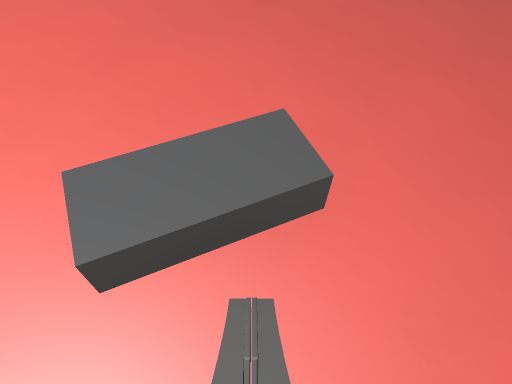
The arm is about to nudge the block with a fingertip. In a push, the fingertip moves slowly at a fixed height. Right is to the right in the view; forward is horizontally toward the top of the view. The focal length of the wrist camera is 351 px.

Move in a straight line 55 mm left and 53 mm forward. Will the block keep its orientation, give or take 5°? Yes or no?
No
